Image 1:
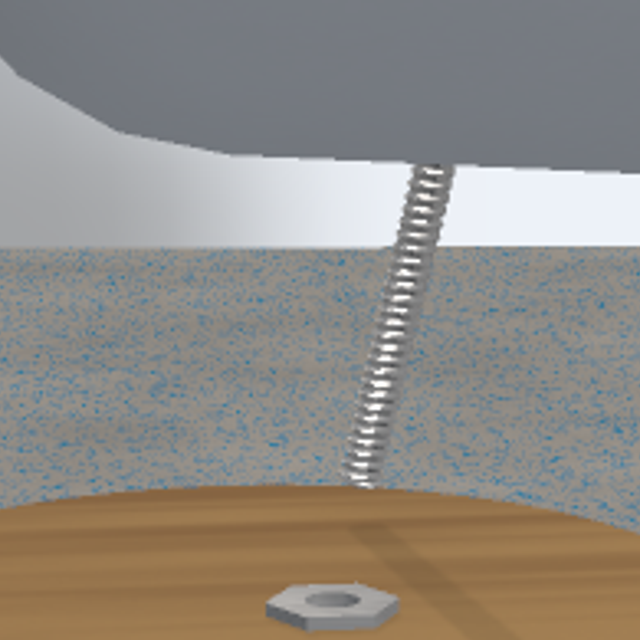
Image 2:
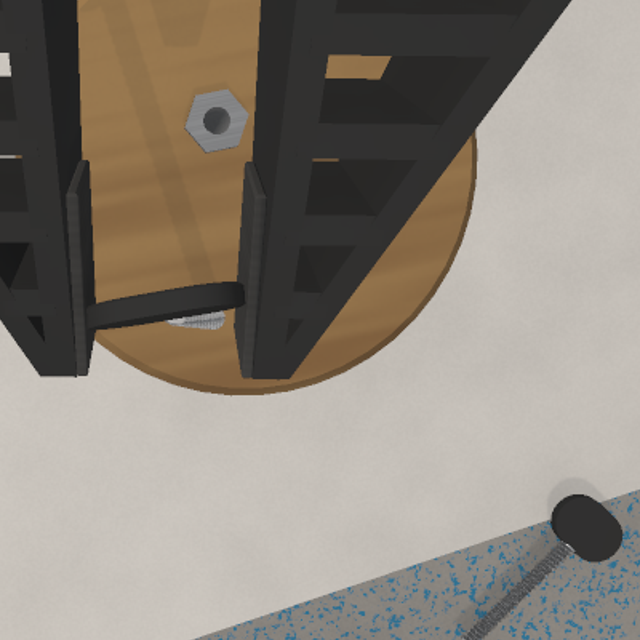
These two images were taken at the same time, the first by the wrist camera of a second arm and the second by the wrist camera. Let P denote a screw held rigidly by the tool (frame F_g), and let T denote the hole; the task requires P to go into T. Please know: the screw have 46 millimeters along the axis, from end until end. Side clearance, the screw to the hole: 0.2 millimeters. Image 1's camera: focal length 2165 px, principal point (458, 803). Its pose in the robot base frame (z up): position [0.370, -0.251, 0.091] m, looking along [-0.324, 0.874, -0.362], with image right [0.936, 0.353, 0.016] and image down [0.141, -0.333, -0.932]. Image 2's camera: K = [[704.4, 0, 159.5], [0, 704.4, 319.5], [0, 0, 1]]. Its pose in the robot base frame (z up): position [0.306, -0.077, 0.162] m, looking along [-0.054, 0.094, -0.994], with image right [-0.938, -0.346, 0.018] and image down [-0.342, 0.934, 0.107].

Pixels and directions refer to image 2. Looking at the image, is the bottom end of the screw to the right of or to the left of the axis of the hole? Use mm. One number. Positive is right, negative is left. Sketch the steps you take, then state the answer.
Lower end at (213, 317), hole at (216, 120)
Gap along the axis ≈ 2.2 mm
Pushed straight in, it lands at (212, 316)
Its miss has a component of 3.2 px left
Scale that way ≈ 6.0 px/mm
Offset = 3.2 / 6.0 = 0.5 mm
Answer: -0.5

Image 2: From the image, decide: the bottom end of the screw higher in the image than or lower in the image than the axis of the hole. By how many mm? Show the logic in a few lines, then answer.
Lower end at (213, 317), hole at (216, 120)
Gap along the axis ≈ 2.2 mm
Pushed straight in, it lands at (212, 316)
Its miss has a component of 195.6 px toward the bottom of the picture
Scale that way ≈ 6.07 px/mm
Offset = 195.6 / 6.07 = 32.2 mm
Answer: lower, 32.2 mm

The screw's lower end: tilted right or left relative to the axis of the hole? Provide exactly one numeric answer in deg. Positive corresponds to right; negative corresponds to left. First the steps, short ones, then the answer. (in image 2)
Lower end at (213, 317)
30 mm back along its center line: (180, 310)
If it were straight, that would be at (236, 343)
The difference has a component of 54.7 px left
At about 8.08 px/mm, that's 54.7 / 8.08 = 6.8 mm
Its tail end leans asin(6.8 / 30) = 13° that way, so its lower end points right
Answer: 13

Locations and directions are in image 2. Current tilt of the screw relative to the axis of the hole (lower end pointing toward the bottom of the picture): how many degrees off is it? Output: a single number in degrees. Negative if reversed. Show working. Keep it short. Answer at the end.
Lower end at (213, 317)
30 mm back along its center line: (180, 310)
If it were straight, that would be at (236, 343)
The difference has a component of 31.9 px toward the top of the picture
At about 8.04 px/mm, that's 31.9 / 8.04 = 4.0 mm
Its tail end leans asin(4.0 / 30) = 8° that way, so its lower end points toward the bottom of the picture
Answer: 8
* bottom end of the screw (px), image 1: (359, 481)
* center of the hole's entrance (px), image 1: (332, 599)
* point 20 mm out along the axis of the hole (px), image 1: (331, 344)
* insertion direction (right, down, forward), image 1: [-0.02, 0.93, 0.36]
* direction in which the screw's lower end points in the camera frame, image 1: [-0.24, 0.85, 0.47]
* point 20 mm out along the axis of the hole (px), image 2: (231, 95)
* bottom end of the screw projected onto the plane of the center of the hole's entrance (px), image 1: (359, 505)
